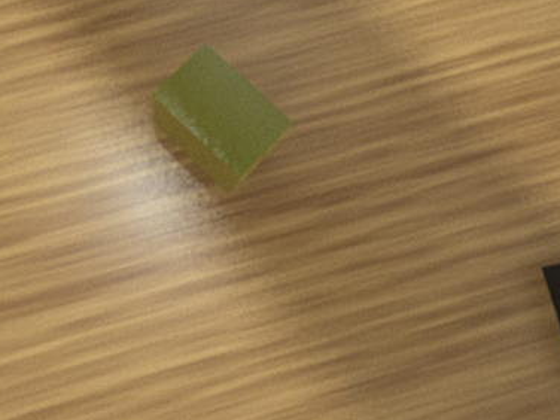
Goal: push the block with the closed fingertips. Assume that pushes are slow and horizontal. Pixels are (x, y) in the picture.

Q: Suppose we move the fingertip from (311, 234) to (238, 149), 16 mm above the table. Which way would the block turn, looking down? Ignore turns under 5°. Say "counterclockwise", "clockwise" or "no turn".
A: no turn
